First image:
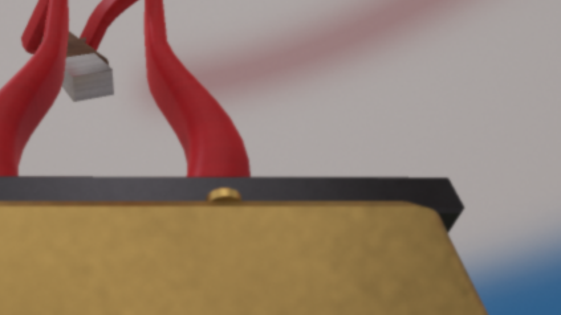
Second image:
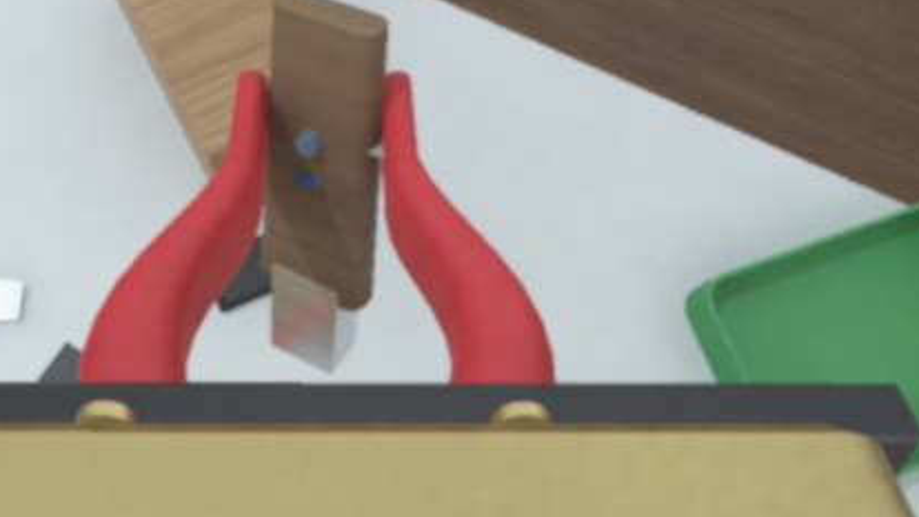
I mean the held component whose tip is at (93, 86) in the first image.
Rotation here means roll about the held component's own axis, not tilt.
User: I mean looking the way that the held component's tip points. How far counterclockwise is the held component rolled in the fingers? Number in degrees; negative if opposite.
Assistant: -30
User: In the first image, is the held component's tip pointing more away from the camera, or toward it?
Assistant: toward
